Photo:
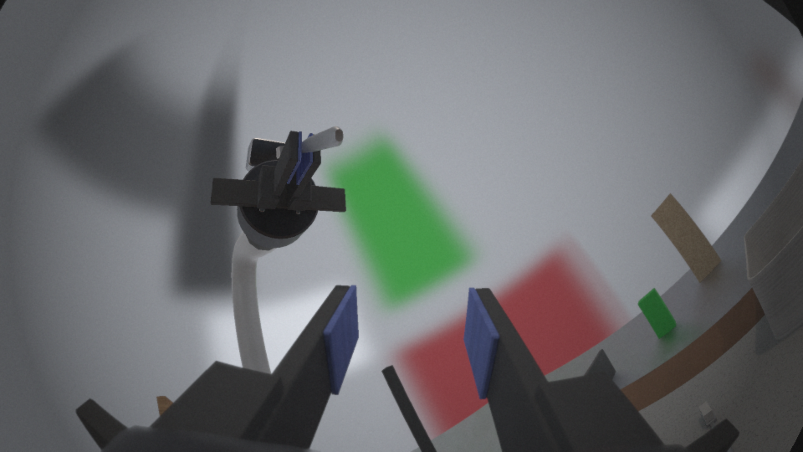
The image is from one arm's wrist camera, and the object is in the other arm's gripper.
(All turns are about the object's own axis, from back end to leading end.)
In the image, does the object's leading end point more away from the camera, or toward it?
toward

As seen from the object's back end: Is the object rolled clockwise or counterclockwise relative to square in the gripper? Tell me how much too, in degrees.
12° clockwise
